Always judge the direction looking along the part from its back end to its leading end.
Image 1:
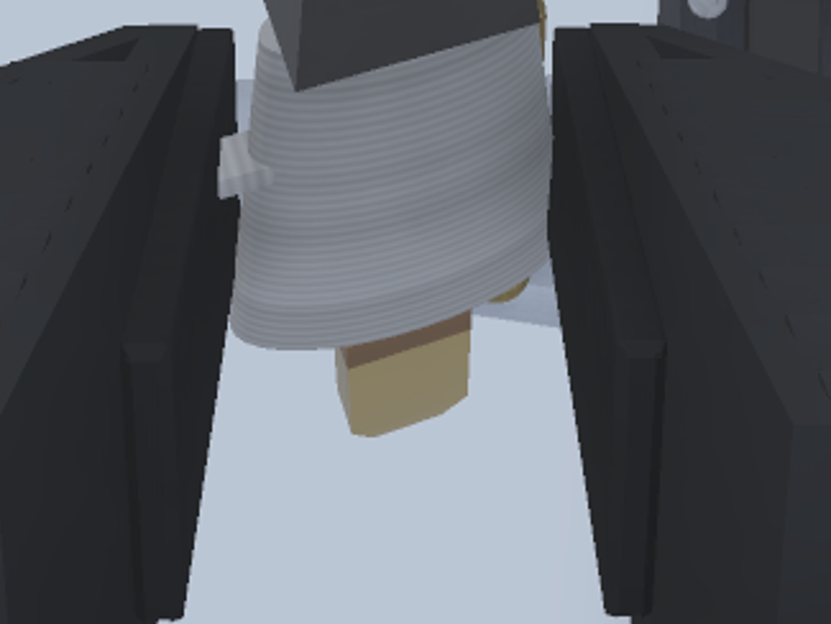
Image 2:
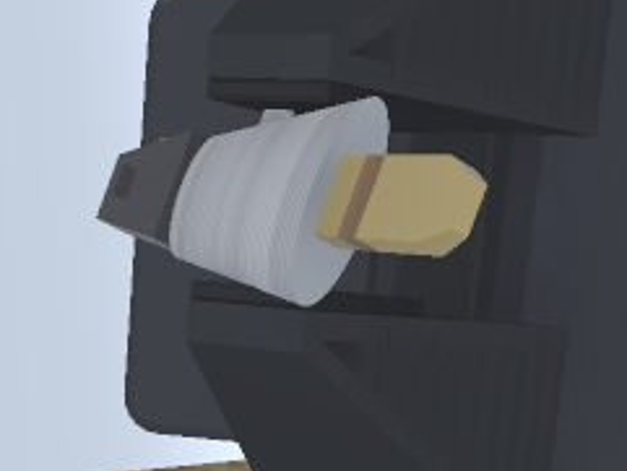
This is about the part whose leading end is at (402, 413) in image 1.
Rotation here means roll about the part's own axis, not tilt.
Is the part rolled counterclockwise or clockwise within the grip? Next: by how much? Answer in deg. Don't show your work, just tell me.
18° counterclockwise

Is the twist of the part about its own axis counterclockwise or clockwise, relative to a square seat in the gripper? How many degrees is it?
18° counterclockwise
